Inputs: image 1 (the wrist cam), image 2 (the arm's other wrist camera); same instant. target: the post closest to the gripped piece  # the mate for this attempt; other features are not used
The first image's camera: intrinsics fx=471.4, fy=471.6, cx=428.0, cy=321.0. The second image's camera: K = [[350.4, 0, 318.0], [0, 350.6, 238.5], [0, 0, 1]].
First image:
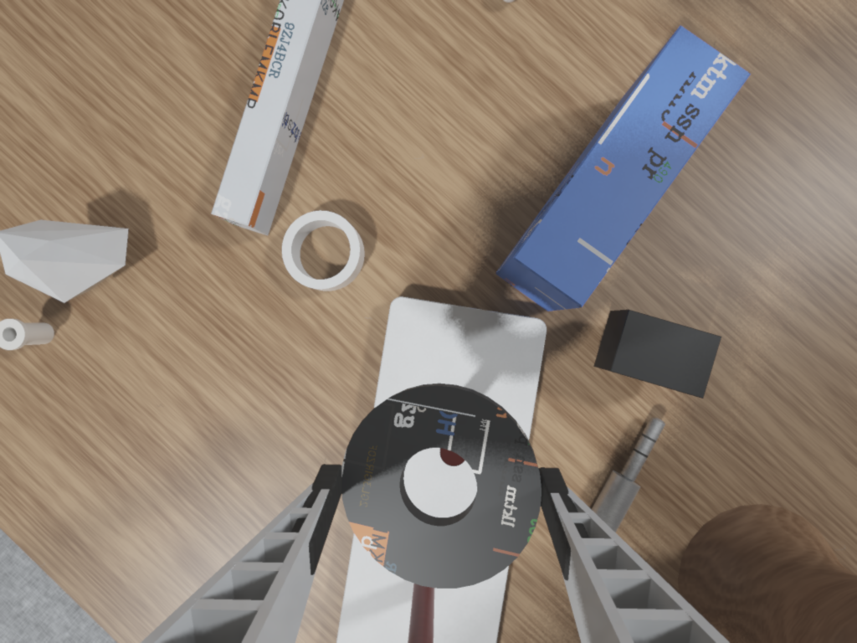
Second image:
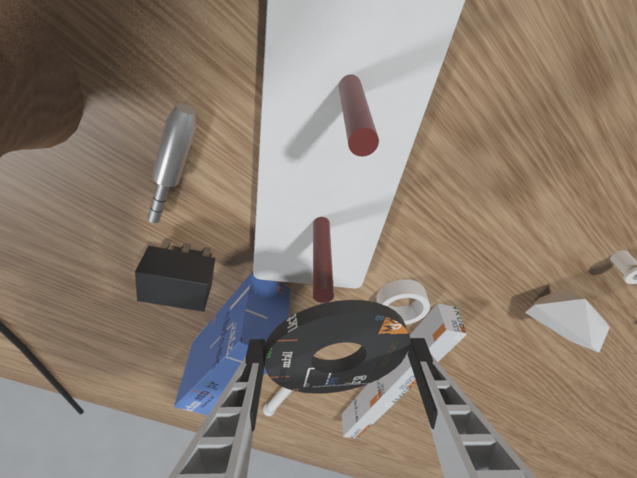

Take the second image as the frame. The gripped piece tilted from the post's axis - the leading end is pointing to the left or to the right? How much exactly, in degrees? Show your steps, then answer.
Leading end at (336, 345)
10 mm back along its center line: (341, 369)
If it were straight, that would be at (337, 369)
The difference has a component of 3.6 px to the right
At about 2.8 px/mm, that's 3.6 / 2.8 = 1.3 mm
Its back end leans asin(1.3 / 10) = 7° that way, so its leading end points to the left
=> left, 7°
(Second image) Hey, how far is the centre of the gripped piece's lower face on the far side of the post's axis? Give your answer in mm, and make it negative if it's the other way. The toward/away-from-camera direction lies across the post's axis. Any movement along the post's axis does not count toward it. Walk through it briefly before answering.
The second image: leading end at (336, 345), post at (323, 296)
The first image: leading end at (440, 480), post at (453, 452)
Let g be the gap along the axis, d the offset away from the second image's camera, and s the offset to the right in the second image
s ≈ 4.3 mm
In the second image it looks 18.4 mm out along the axis: 0.77 g + 0.63 d - 0.01 s = 18.4
In the first image it looks 7.0 mm out along the axis: 0.27 g - 0.96 d - 0.05 s = 7.0
Solving: g = 24.5 mm, d = -0.6 mm
=> -0.6
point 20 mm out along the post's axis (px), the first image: (455, 471)
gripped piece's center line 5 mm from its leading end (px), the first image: (438, 486)
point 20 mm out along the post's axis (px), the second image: (324, 336)
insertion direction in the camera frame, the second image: [-0.01, -0.66, 0.75]
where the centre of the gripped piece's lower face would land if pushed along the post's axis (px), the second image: (333, 294)
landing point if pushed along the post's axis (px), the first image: (440, 455)
